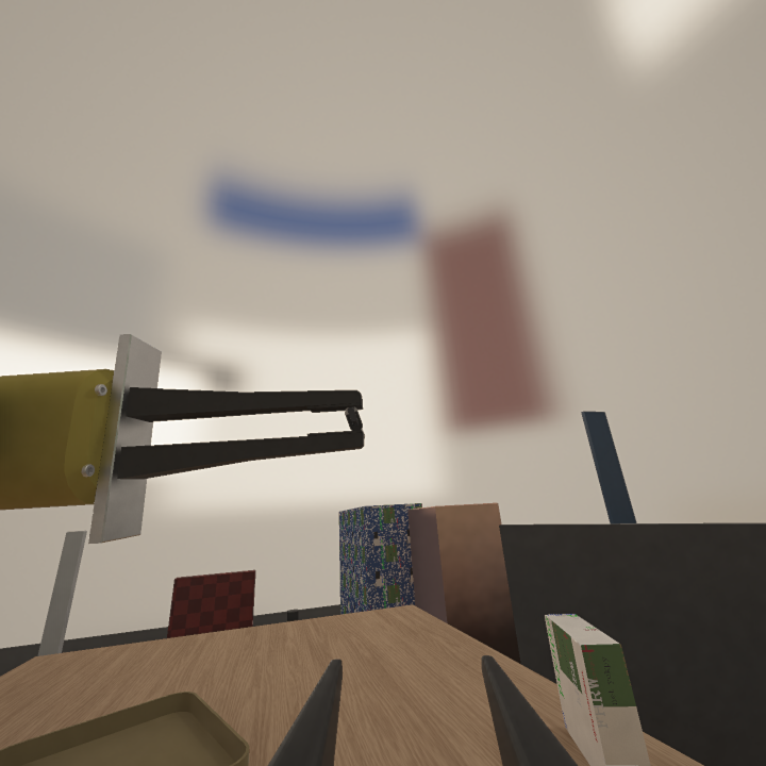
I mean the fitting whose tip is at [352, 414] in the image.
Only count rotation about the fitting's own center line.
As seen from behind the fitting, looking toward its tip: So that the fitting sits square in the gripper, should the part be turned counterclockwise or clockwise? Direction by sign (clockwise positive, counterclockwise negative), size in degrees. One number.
-18

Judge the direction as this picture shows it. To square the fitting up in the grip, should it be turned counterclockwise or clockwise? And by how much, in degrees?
18 deg clockwise

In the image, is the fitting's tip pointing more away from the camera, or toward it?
toward

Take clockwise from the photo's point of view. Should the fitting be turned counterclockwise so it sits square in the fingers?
no
